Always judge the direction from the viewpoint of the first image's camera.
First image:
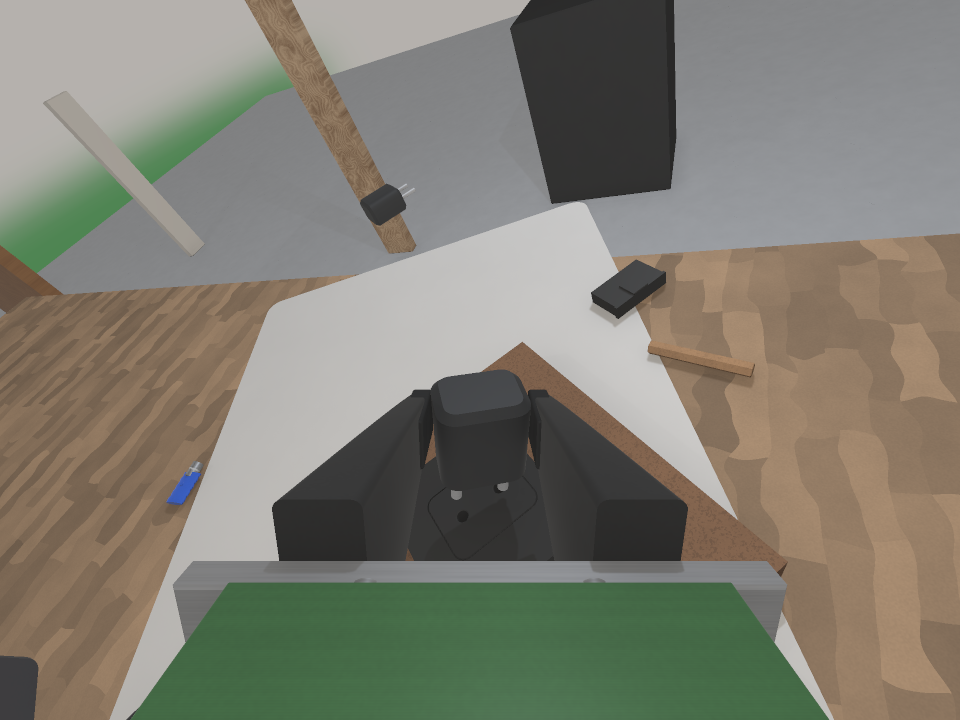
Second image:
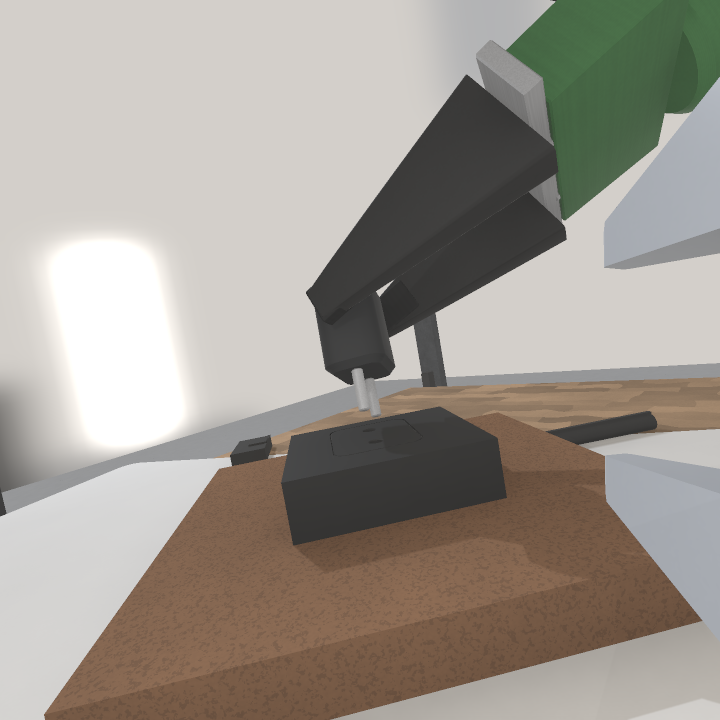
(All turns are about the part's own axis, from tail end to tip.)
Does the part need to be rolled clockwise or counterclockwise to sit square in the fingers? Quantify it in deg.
Clockwise, 13°
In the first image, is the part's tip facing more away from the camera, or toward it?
Away
